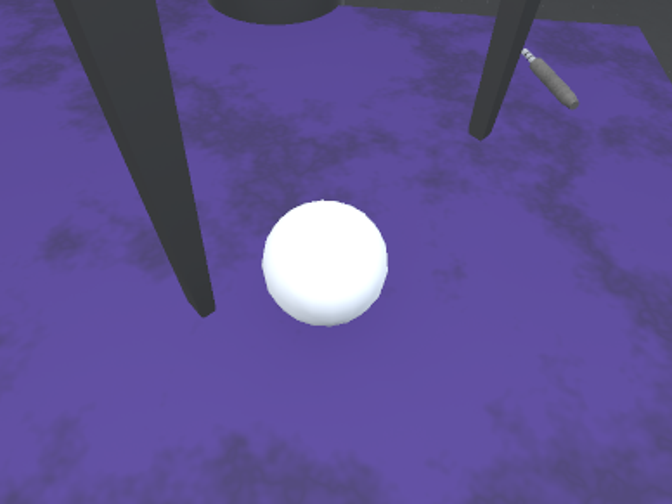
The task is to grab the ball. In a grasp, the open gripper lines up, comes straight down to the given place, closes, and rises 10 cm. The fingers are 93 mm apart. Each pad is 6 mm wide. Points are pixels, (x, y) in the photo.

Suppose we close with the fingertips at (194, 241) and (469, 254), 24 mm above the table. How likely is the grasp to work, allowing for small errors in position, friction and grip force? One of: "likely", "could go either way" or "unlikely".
likely
